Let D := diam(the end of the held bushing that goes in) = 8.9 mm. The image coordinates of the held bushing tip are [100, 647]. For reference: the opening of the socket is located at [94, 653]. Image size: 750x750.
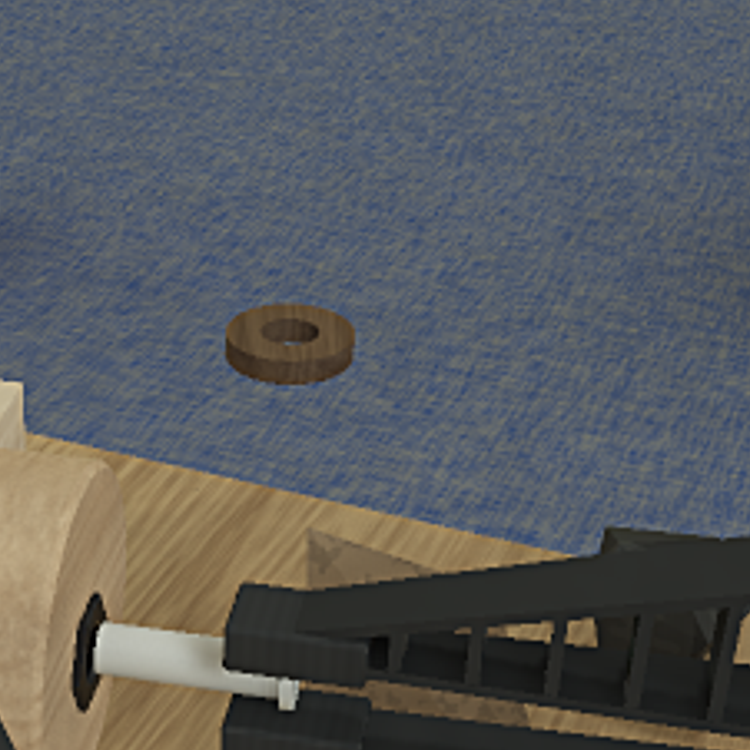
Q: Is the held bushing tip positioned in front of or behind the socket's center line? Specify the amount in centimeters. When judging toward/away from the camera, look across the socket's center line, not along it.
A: Hard to tell from this view: probably between 0.80 cm in front and 0.40 cm behind. I'd look again from closer, or from another side.

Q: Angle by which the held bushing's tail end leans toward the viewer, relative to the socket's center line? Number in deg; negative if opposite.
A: 0

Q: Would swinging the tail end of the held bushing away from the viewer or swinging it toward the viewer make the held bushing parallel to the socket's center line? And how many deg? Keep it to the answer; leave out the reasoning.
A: 0 degrees
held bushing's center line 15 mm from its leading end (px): [187, 659]
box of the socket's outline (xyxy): [87, 626, 100, 680]
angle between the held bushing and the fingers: 0 degrees
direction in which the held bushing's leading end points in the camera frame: [-0.96, -0.14, 0.25]
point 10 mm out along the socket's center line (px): [151, 661]
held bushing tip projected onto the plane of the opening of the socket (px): [94, 647]
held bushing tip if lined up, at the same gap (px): [100, 654]
